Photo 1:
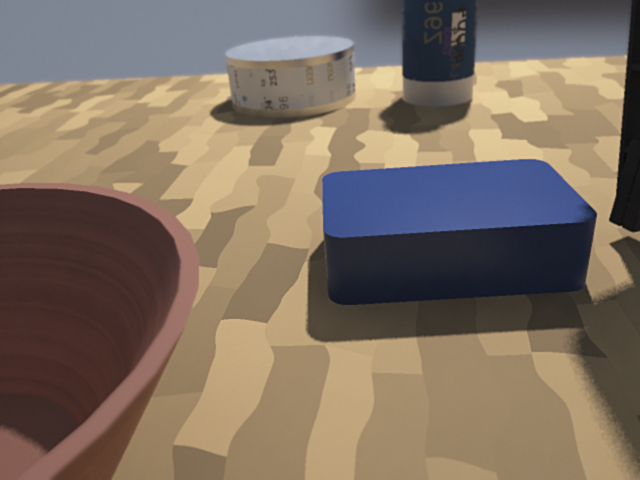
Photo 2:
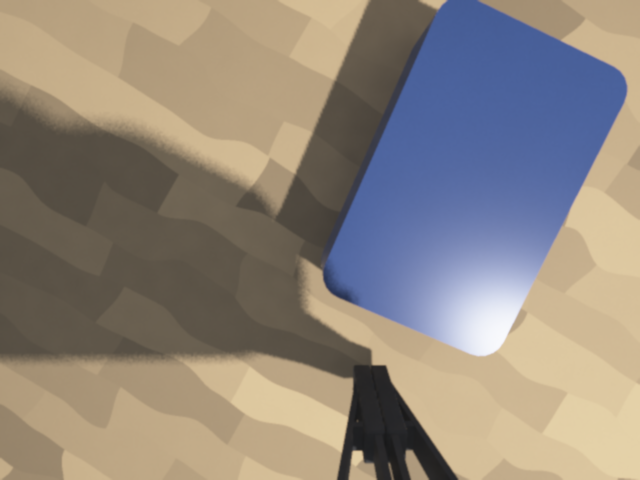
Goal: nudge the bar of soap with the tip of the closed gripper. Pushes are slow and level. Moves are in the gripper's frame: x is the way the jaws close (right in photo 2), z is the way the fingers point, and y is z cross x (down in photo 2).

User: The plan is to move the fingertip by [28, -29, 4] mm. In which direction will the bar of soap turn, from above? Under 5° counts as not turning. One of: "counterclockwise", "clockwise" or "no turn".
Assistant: counterclockwise
